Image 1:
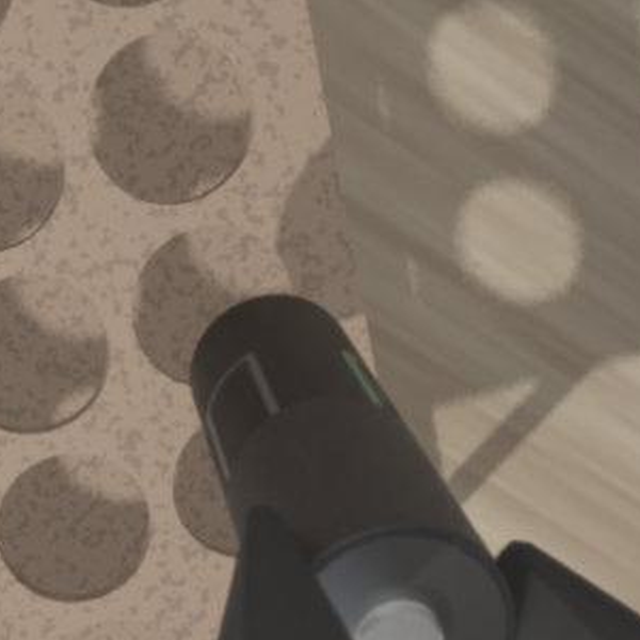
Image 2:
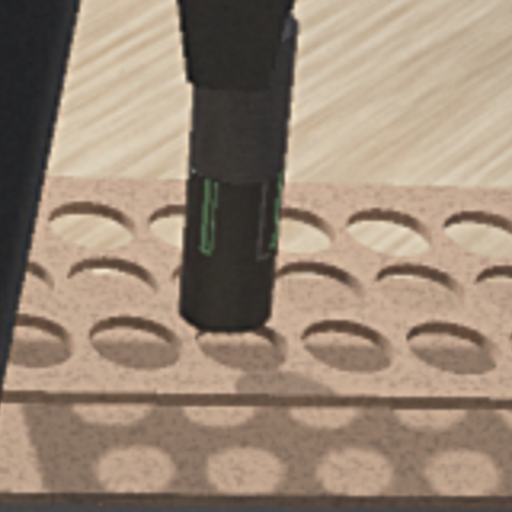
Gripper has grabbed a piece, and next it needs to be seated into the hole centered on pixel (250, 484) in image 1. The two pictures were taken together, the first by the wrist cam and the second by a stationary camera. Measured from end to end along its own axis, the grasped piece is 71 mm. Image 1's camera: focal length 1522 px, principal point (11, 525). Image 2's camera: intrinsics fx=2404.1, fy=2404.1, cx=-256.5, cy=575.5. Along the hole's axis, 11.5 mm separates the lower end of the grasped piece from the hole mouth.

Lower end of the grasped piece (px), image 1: (270, 372)
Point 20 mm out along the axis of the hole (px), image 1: (279, 526)
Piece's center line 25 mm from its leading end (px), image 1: (305, 444)
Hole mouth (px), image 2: (135, 342)
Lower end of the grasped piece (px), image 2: (224, 312)
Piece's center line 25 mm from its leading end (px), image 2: (232, 213)
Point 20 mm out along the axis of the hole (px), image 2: (152, 268)
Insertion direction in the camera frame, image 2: [-0.08, 0.77, 0.64]
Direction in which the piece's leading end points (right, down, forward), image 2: [0.05, 0.80, 0.60]
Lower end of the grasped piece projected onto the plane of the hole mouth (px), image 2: (214, 354)
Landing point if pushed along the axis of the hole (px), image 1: (254, 355)
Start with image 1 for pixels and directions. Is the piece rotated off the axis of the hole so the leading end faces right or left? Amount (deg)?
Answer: 2° right
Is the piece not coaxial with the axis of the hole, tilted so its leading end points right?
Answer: Yes
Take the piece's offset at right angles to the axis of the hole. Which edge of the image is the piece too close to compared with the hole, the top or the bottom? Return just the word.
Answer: top
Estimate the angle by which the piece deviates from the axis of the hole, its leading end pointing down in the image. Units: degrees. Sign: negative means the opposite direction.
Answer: -8
